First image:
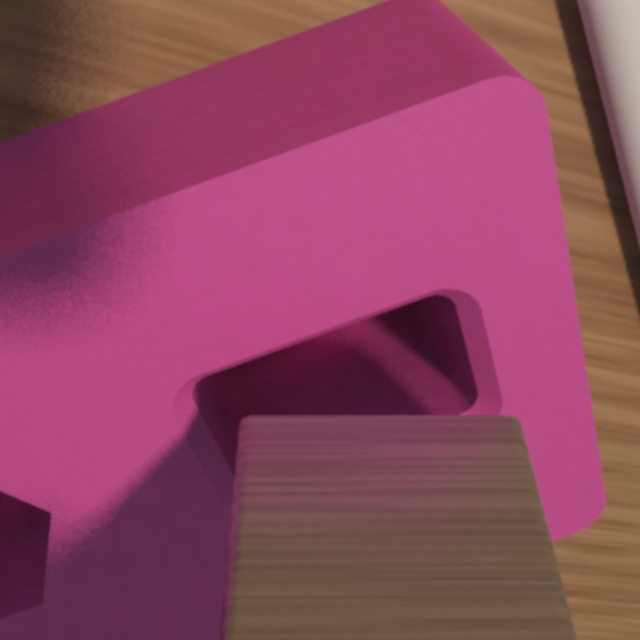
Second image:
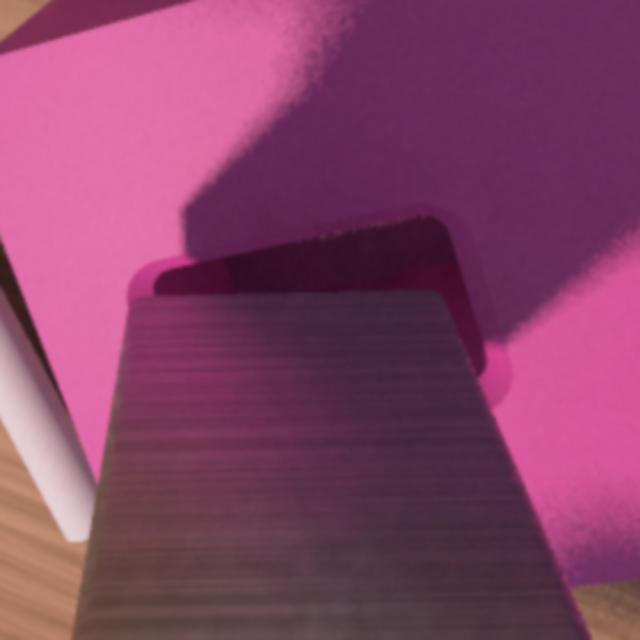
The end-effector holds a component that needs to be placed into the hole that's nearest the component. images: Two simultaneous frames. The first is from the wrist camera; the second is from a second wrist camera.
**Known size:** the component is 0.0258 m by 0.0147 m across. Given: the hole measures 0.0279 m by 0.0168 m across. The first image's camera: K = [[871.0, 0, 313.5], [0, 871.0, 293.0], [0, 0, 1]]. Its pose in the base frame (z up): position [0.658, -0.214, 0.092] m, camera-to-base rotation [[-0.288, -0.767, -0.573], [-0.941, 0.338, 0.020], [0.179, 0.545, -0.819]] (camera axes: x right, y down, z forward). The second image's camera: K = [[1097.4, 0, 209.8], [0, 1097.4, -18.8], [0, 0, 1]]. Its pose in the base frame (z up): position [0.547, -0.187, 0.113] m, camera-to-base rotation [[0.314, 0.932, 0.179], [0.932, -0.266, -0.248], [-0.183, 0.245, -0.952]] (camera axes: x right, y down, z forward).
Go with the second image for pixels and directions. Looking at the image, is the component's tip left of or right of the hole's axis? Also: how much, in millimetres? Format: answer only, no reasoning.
Left, 1.9 mm
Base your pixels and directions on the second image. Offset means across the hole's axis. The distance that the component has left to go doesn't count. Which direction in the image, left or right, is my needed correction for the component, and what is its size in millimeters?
Right, 1.9 mm
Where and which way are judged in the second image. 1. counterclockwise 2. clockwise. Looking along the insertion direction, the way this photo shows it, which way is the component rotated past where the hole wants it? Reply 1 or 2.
2
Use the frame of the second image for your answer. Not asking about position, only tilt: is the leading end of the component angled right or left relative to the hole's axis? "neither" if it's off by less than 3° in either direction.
Left
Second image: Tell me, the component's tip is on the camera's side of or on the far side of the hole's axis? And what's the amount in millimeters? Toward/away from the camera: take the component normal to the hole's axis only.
Camera's side, 0.8 mm
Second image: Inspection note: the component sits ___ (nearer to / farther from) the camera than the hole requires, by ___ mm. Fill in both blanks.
Nearer to, 0.8 mm
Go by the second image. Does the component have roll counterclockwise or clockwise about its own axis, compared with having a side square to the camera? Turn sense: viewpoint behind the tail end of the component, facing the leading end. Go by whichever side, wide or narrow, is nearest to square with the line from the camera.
Clockwise
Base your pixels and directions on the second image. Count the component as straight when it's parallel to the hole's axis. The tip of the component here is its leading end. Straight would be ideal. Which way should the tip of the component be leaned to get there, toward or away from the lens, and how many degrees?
Toward the lens, 5.7°
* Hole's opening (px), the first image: (344, 408)
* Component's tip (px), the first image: (376, 462)
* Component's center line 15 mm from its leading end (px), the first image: (387, 600)
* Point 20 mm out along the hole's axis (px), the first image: (394, 565)
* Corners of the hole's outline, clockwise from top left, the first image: (186, 396), (457, 299), (488, 418), (243, 505)
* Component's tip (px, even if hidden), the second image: (286, 370)
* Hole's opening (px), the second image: (314, 337)
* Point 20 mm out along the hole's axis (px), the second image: (288, 491)
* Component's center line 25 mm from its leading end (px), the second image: (311, 587)
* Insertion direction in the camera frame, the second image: [0.18, -0.24, 0.95]
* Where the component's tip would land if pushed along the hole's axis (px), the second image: (295, 324)
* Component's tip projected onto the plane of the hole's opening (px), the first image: (360, 414)
